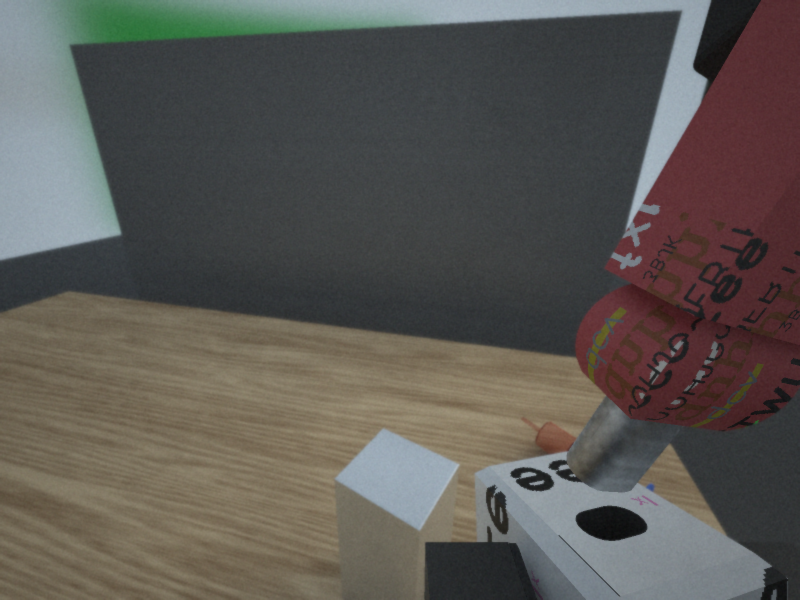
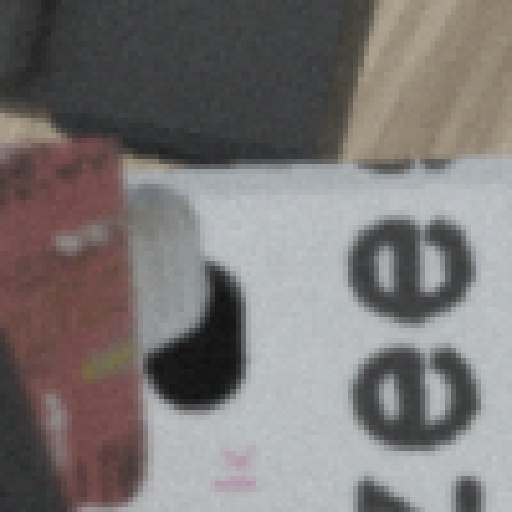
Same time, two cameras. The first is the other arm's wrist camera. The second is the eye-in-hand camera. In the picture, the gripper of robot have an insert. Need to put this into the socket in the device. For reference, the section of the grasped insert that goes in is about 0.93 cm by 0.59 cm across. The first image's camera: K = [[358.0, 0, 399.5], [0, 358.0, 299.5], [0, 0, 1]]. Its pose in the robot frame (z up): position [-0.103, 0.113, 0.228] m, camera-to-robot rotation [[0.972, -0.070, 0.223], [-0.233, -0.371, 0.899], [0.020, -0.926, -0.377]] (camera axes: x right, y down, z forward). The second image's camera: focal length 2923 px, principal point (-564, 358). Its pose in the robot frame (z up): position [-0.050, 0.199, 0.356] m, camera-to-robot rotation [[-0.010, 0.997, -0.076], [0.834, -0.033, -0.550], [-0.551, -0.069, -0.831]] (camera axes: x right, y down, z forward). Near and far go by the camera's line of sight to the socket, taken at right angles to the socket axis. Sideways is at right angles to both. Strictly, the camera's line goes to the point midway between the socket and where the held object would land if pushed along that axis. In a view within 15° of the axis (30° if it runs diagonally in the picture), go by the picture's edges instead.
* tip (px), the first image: (597, 472)
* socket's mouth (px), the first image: (610, 522)
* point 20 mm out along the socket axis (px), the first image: (608, 379)
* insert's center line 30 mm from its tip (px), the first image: (756, 258)
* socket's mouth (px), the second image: (193, 335)
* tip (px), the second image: (158, 260)
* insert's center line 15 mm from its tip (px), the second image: (46, 313)
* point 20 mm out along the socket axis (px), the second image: (196, 308)
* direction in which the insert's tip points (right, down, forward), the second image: [0.60, -0.22, 0.77]
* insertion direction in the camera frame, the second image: [0.24, 0.06, 0.97]
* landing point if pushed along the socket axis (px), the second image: (159, 274)
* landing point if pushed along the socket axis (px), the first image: (598, 537)
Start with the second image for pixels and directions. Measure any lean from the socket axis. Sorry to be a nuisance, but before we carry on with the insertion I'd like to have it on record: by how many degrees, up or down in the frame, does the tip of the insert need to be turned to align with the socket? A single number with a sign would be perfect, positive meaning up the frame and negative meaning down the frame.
-15°
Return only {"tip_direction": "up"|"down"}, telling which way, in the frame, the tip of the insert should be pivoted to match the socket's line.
{"tip_direction": "down"}
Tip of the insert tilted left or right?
Right
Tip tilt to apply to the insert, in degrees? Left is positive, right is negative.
+23°
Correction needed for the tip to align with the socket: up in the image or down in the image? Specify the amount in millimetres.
down, 3.8 mm
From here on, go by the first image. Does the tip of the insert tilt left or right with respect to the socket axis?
left
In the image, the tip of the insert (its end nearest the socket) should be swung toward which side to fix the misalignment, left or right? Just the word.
right
